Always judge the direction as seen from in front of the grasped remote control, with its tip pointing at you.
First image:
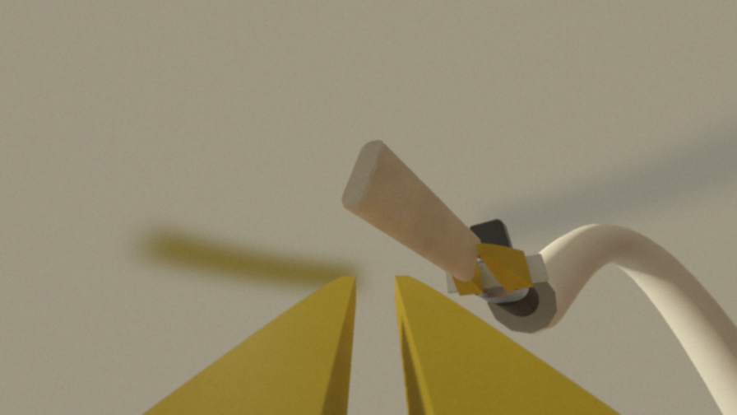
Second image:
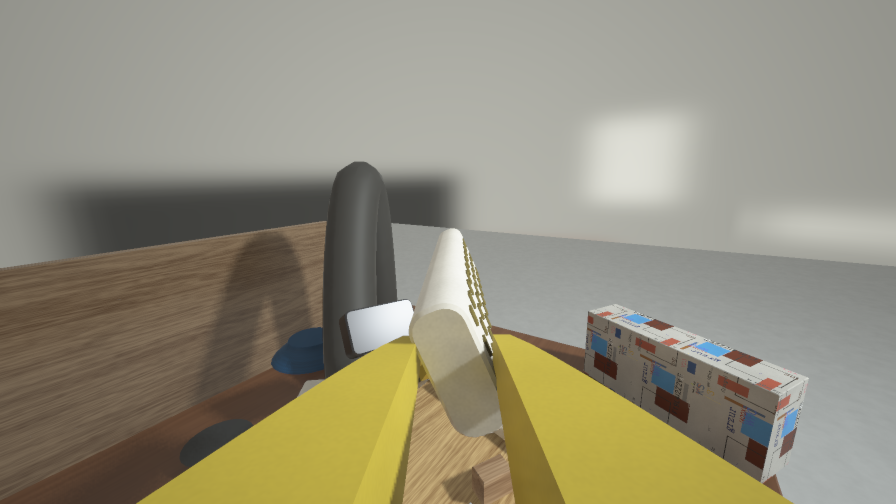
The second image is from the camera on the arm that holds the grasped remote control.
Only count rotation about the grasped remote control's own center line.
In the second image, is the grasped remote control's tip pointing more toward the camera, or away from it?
Away
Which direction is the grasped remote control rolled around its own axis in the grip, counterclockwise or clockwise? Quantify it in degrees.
23° clockwise
